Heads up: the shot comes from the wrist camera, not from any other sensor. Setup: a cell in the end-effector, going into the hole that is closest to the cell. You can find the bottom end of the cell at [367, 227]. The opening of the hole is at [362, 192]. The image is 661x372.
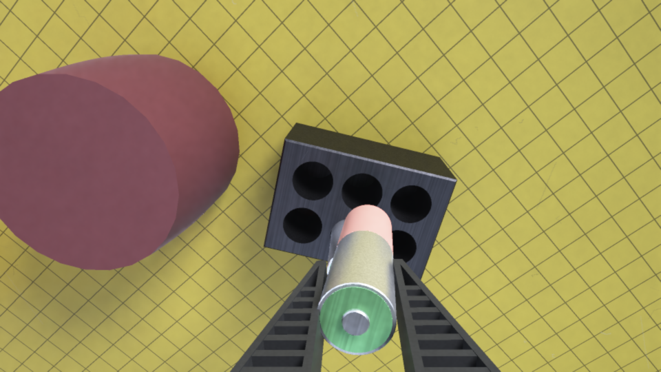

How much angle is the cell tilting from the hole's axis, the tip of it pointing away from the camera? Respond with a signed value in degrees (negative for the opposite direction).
7
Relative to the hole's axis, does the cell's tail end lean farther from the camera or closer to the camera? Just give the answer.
Closer
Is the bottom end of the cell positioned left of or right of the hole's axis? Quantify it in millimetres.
Right, 1 mm
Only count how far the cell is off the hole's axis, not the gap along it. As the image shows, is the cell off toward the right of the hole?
Yes
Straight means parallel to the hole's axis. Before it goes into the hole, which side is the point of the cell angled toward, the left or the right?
It's angled toward the right.
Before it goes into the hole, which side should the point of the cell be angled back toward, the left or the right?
It should be angled back toward the left.
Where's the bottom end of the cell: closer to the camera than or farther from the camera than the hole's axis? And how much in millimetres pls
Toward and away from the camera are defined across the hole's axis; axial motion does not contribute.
Farther, 2 mm
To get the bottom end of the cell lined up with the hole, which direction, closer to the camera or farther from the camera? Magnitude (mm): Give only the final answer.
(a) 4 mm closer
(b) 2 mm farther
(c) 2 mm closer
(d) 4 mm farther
c
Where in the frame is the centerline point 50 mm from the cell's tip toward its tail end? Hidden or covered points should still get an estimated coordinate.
[359, 289]
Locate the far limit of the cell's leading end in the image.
[368, 249]
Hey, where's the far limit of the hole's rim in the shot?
[363, 211]
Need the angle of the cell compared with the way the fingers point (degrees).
8 degrees
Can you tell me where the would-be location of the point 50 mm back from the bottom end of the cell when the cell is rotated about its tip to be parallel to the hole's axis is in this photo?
[374, 309]
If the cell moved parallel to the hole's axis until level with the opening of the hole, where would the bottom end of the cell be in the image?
[365, 196]
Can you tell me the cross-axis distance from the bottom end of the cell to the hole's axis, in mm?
2 mm
